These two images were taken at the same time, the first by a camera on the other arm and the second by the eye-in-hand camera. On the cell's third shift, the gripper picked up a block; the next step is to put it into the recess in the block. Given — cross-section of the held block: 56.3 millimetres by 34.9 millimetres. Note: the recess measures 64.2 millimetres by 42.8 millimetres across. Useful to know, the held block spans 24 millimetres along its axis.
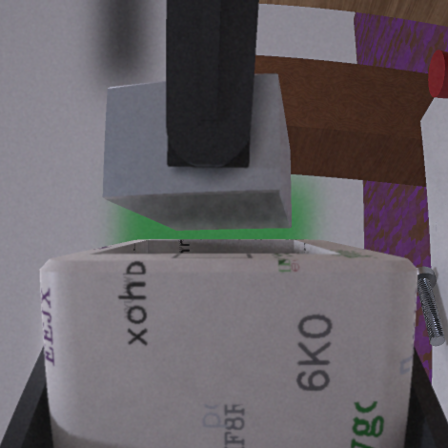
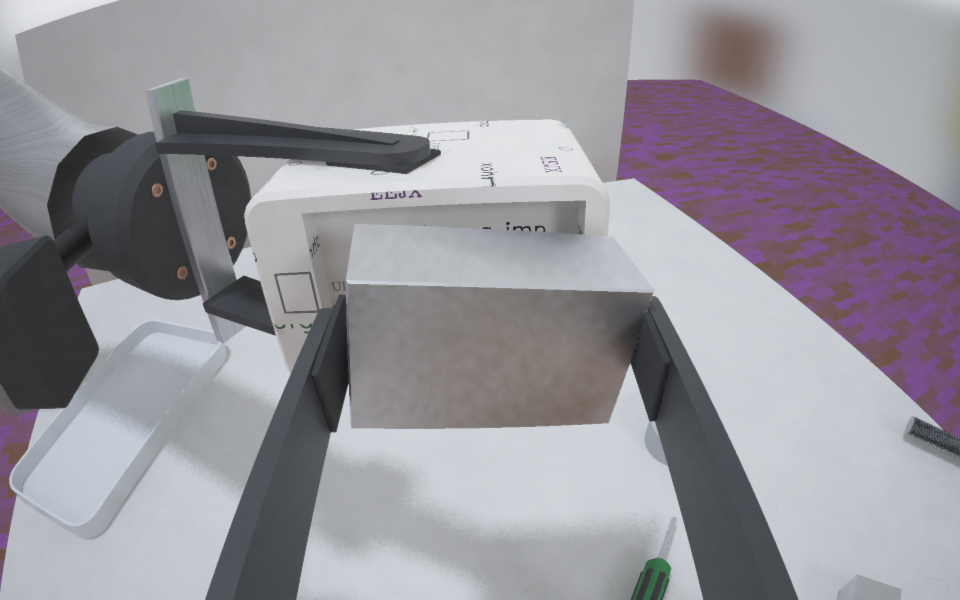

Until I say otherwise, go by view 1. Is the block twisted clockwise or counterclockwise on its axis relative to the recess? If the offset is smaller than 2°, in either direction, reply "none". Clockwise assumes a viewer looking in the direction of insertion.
Clockwise

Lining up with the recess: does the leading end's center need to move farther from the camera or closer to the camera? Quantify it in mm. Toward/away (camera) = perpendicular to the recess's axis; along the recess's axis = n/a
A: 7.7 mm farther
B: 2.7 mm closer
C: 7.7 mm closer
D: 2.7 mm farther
C

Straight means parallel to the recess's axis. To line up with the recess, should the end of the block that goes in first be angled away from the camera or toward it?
away

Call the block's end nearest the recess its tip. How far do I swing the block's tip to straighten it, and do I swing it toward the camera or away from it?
8°, away from the camera

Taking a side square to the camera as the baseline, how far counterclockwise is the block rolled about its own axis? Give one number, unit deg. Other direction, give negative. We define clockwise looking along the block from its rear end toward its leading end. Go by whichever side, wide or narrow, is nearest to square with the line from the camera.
-10

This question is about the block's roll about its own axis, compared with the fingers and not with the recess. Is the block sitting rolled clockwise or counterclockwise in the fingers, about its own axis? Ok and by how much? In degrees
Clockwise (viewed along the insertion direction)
9° clockwise
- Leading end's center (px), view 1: (215, 215)
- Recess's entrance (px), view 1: (218, 244)
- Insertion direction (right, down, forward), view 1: [0.00, 0.99, 0.13]
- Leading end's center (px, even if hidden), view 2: (479, 298)
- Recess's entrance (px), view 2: (447, 287)
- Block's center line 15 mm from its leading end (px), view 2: (490, 337)
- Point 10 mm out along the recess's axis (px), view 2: (445, 311)
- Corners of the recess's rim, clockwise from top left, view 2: (301, 213), (586, 200), (575, 352), (334, 360)
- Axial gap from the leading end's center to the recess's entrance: 6.7 mm
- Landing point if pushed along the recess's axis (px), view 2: (479, 283)
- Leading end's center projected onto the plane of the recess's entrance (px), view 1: (215, 243)
